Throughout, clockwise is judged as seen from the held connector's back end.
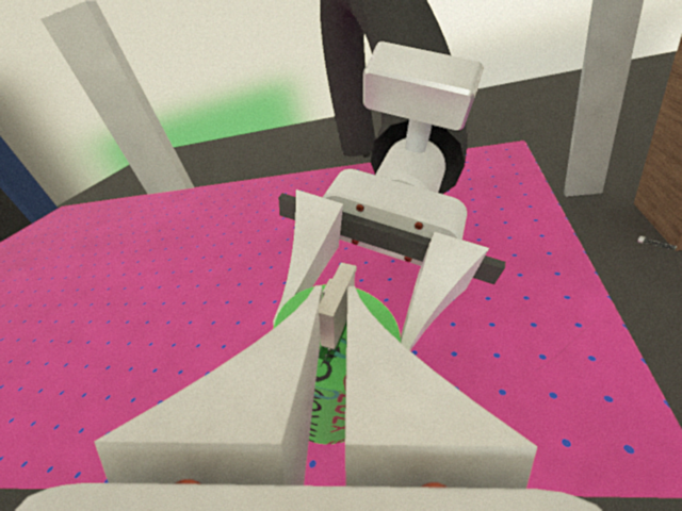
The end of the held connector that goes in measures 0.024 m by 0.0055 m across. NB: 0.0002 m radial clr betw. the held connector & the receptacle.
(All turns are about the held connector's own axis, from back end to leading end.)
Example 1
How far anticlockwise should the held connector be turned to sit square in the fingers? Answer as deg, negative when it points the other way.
18
